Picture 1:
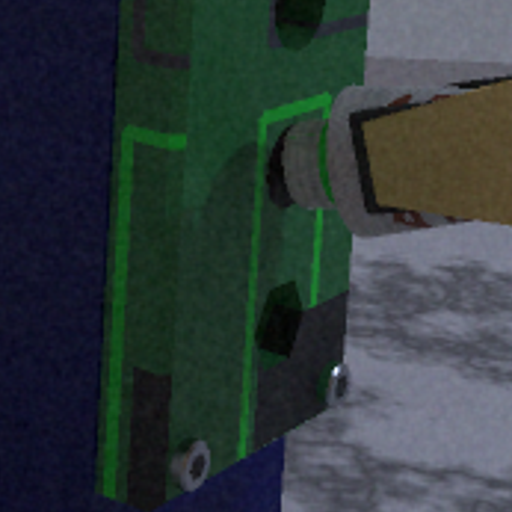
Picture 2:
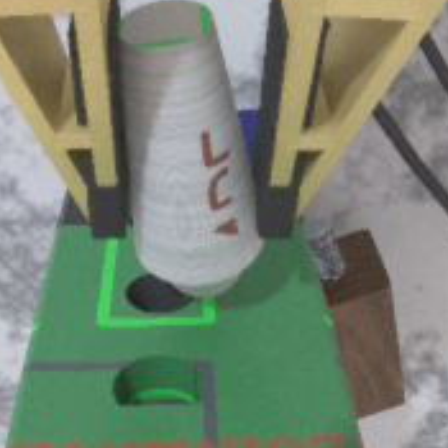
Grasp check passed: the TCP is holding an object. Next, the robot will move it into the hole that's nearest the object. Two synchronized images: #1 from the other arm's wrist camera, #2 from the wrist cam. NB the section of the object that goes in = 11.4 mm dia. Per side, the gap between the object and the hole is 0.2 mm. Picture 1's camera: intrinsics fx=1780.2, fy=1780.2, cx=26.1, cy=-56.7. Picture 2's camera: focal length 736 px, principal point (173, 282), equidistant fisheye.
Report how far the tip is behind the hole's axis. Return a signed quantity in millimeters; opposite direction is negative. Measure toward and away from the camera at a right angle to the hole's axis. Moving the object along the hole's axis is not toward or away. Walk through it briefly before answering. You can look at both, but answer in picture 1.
Picture 1: tip at (302, 165), hole at (290, 166)
Picture 2: tip at (205, 270), hole at (160, 291)
Let g be the gap along the axis, d the offset away from picture 1's camera, and s the offset downward in picture 1
s ≈ -0.5 mm
In picture 1 it looks 1.5 mm out along the axis: 0.88 g + 0.48 d = 1.5
In picture 2 it looks 7.1 mm across the axis (right is positive): -0.94 d + 0.34 s = 7.1
Solving: g = 5.9 mm, d = -7.7 mm
So: -7.7

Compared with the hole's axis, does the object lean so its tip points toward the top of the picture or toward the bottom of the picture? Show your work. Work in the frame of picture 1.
Tip at (302, 165)
10 mm back along its center line: (373, 160)
If it were straight, that would be at (371, 181)
The difference has a component of 21.0 px toward the top of the picture
At about 7.95 px/mm, that's 21.0 / 7.95 = 2.6 mm
Its tail end leans asin(2.6 / 10) = 15° that way, so its tip points toward the bottom of the picture
So: Down
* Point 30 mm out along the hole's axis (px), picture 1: (498, 215)
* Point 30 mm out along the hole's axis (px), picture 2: (152, 122)
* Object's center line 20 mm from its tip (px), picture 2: (189, 174)
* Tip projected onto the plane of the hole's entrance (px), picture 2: (205, 300)
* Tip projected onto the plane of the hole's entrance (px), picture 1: (262, 156)
